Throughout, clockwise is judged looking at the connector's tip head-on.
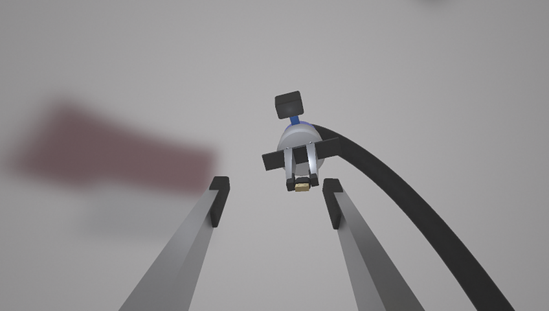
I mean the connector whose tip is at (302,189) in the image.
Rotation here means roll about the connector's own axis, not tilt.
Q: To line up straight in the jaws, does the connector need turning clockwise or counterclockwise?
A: Counterclockwise
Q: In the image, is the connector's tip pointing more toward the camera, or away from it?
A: Toward
